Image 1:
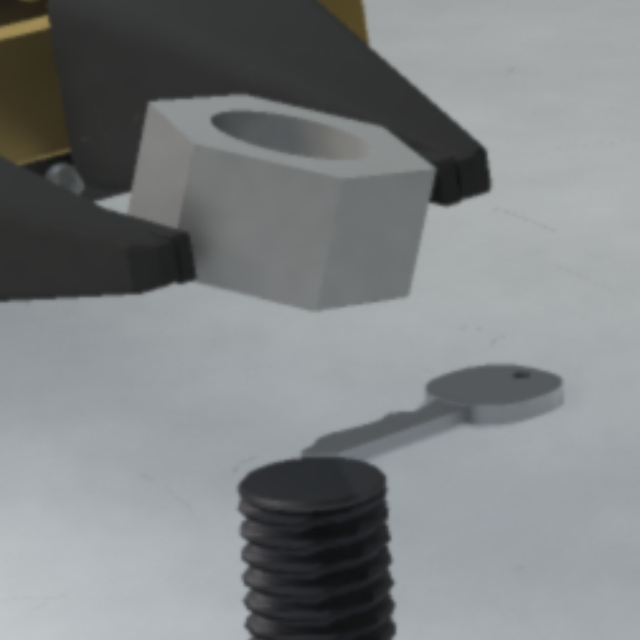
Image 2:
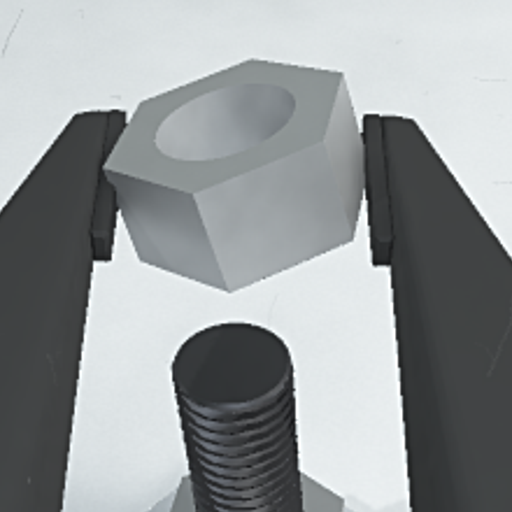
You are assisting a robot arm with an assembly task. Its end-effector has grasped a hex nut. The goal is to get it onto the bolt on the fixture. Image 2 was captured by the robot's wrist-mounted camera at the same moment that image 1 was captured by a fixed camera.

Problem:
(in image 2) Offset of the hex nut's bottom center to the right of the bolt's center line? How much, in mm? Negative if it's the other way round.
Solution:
+5
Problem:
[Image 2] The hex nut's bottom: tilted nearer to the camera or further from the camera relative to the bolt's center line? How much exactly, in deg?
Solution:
9° nearer
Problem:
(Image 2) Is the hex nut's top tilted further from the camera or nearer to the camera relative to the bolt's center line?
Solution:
Further
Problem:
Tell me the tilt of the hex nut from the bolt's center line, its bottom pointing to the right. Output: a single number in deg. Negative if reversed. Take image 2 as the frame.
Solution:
+11
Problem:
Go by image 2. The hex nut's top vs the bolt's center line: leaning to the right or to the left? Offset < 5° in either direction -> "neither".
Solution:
Left
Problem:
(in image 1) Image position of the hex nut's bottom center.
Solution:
(265, 264)
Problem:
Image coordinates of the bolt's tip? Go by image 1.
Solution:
(311, 478)
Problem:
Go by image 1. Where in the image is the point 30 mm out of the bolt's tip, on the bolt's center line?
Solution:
(294, 195)
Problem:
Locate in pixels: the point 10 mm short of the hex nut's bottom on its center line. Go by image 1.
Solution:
(284, 169)
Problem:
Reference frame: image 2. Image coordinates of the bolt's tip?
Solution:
(231, 362)
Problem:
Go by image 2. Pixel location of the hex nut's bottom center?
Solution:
(257, 216)
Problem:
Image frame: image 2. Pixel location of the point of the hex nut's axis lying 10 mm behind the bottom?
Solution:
(233, 146)
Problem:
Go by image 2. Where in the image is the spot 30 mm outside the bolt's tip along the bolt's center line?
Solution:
(212, 189)
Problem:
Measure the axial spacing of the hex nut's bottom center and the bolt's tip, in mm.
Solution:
24
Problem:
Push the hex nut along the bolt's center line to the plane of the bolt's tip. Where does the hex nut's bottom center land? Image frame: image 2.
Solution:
(268, 351)
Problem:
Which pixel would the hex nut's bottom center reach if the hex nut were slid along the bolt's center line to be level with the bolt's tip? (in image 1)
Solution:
(280, 492)
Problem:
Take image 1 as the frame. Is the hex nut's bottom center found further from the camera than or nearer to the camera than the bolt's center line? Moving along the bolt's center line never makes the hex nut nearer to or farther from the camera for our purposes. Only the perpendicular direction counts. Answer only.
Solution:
Nearer
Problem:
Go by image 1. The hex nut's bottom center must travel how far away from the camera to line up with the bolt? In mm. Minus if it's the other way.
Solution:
+4
